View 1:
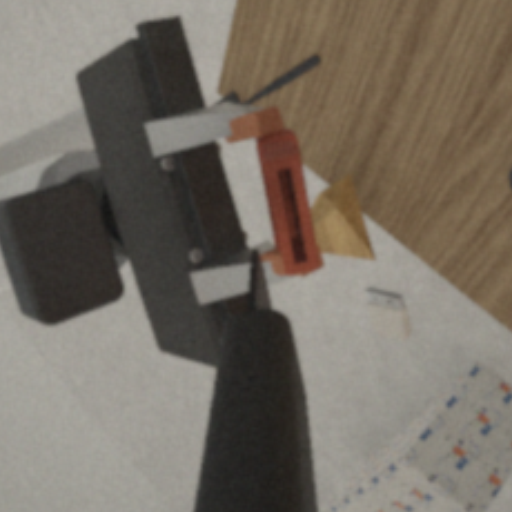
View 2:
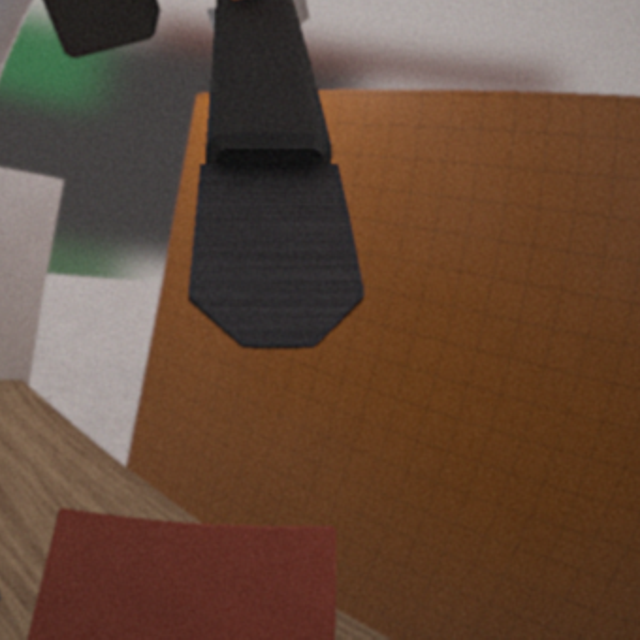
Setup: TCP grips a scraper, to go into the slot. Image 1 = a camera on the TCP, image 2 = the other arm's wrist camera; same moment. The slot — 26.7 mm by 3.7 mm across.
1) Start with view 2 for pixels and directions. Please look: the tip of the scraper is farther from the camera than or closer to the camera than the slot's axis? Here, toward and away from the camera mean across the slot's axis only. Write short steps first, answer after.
View 2: tip at (278, 347), slot at (196, 532)
View 1: tip at (266, 286), slot at (292, 217)
Let g be the gap along the axis, d the offset away from view 2's camera, and s the offset to the right in view 2
s ≈ 8.7 mm
In view 2 it looks 24.3 mm out along the axis: 0.96 g - 0.28 d + 0.02 s = 24.3
In view 1 it looks -10.5 mm across the axis (right is positive): 1.0 d - 0.08 s = -10.5
Solving: g = 22.3 mm, d = -9.8 mm
So: closer
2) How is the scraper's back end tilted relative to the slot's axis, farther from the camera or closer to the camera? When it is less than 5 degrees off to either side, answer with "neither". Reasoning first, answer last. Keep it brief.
Tip at (278, 347)
50 mm back along its center line: (266, 127)
If it were straight, that would be at (272, 136)
The difference has a component of 9.1 px closer to the camera
At about 4.33 px/mm, that's 9.1 / 4.33 = 2.1 mm
Its back end leans asin(2.1 / 50) = 2° that way, so its tip points farther from the camera
So: neither
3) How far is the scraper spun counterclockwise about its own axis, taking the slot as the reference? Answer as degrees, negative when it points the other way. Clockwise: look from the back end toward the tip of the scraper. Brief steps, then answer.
Across its tip, its midline runs from (242, 346) to (314, 346)
Matched to the slot, that would run from (242, 347) to (314, 346)
So it's rolled about 1° counterclockwise
So: 1
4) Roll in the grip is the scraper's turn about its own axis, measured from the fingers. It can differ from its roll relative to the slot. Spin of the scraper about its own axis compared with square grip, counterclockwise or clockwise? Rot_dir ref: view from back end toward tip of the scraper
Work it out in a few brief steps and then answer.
Across its tip, its midline runs from (242, 346) to (314, 346)
Square in the fingers, that would run from (243, 351) to (314, 342)
So it's rolled about 12° counterclockwise
So: counterclockwise
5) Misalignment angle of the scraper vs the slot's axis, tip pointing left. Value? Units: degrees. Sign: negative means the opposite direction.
-1
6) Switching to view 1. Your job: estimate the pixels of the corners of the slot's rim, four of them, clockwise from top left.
(277, 170), (291, 167), (308, 261), (294, 264)
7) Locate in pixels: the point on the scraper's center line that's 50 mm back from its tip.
(264, 396)
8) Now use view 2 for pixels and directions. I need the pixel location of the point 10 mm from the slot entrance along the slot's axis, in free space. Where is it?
(204, 462)
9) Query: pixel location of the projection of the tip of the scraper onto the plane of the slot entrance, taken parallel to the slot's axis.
(275, 512)
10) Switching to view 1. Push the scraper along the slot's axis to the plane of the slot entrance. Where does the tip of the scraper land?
(262, 254)
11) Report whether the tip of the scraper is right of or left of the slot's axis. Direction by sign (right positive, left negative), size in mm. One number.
-9.7
